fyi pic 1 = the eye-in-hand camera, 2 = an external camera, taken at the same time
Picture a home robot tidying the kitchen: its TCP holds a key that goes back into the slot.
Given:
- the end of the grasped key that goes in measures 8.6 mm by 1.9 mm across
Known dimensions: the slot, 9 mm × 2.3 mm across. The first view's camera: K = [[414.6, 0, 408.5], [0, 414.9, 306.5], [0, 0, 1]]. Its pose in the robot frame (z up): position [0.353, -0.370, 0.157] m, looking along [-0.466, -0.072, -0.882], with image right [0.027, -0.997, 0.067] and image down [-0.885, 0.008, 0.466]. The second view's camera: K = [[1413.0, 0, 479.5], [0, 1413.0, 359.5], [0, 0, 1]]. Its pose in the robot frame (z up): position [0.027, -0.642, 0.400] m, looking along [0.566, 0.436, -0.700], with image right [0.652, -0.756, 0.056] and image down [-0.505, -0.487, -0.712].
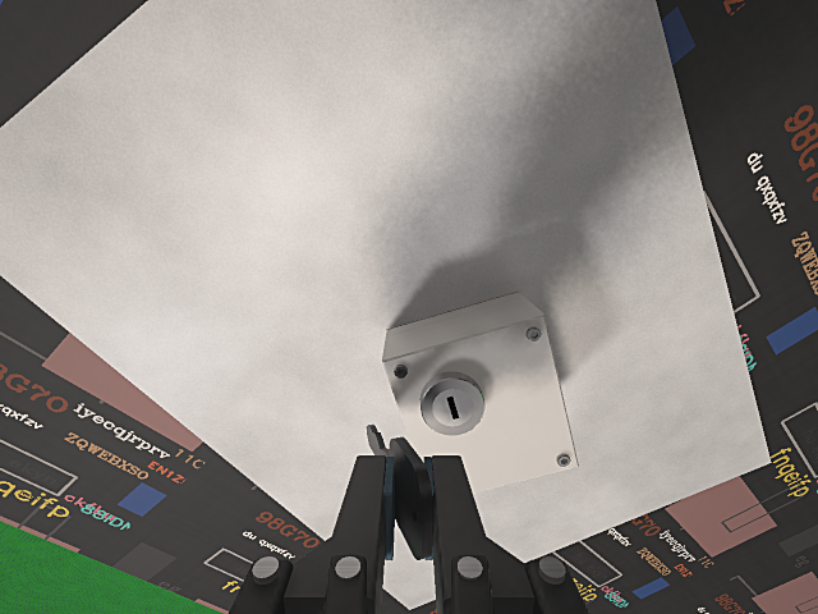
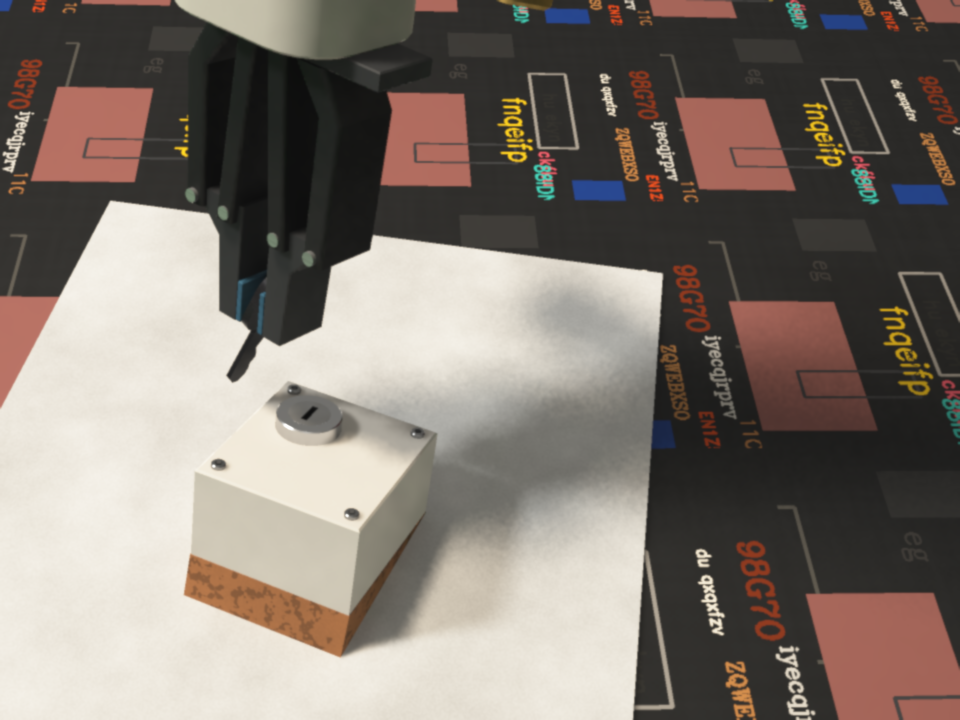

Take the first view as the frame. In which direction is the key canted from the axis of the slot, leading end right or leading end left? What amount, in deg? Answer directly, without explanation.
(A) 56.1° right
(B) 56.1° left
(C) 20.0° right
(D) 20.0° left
D
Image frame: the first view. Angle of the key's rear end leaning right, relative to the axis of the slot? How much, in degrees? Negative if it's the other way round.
20.0
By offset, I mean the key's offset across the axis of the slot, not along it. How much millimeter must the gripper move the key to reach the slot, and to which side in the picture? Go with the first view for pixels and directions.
29.7 mm to the right
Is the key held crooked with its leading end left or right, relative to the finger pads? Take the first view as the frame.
Left
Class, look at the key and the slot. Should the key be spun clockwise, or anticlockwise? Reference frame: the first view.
anticlockwise
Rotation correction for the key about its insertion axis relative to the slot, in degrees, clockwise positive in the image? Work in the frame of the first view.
-16.9
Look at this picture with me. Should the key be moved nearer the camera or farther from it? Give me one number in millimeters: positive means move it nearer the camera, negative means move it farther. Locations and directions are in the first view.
+7.4 mm
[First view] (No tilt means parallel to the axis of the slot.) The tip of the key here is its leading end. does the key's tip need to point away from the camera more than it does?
no
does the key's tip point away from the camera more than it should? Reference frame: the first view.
yes
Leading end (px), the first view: [369, 429]
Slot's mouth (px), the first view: [452, 407]
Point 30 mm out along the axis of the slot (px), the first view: [463, 460]
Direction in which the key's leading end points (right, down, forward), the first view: [-0.34, -0.13, 0.93]
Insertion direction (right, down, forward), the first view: [0.00, -0.26, 0.97]
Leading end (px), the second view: [233, 380]
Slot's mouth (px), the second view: [309, 413]
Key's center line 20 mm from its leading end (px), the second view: [254, 340]
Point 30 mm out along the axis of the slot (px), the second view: [316, 339]
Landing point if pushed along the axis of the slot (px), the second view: [233, 383]
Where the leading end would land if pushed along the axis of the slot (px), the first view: [369, 427]
